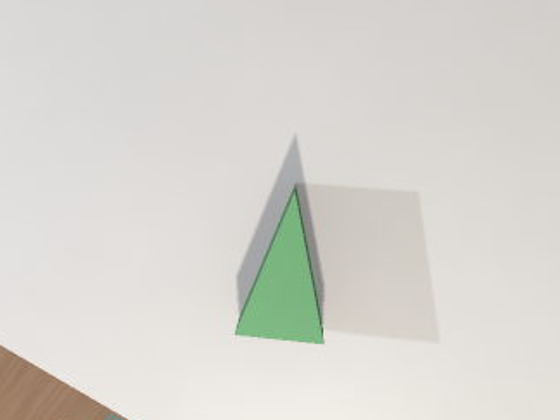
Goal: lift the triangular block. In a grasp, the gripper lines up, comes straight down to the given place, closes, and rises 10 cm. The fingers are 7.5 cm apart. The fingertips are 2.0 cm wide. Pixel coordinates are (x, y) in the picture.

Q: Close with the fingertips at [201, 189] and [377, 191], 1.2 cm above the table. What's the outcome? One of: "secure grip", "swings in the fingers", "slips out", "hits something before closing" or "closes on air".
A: secure grip
